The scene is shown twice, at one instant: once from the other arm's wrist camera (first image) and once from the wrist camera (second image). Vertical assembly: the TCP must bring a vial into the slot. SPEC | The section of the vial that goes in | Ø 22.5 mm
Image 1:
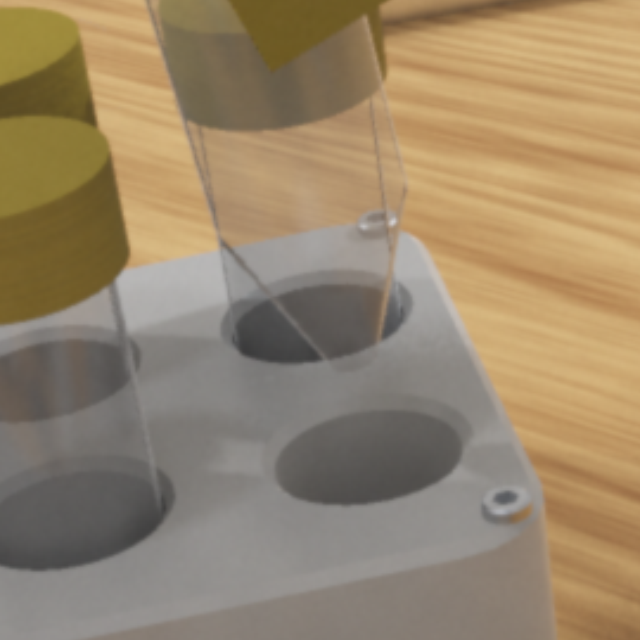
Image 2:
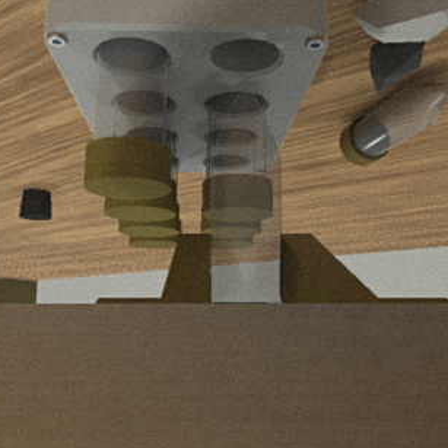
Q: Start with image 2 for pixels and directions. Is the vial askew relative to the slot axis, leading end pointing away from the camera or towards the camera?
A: Towards
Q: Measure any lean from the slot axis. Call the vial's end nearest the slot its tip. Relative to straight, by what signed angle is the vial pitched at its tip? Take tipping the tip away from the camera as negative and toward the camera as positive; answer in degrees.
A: +6.6°
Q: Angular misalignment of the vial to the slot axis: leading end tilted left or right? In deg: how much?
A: 0.6° right
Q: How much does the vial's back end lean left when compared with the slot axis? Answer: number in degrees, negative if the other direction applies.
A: 0.6
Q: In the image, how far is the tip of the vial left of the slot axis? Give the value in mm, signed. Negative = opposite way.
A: 0
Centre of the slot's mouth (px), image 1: (366, 447)
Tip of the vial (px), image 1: (354, 359)
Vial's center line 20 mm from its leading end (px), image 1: (312, 209)
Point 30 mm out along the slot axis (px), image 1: (333, 221)
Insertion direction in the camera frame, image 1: [0.15, 0.78, 0.60]
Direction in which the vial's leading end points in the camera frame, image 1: [0.26, 0.75, 0.60]
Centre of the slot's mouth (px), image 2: (244, 59)
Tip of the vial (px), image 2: (245, 94)
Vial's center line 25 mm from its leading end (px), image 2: (245, 169)
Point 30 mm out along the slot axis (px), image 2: (245, 145)
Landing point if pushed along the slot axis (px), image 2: (245, 59)
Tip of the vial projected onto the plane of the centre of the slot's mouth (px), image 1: (367, 448)
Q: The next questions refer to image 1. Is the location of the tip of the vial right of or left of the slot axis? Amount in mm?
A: 0 mm
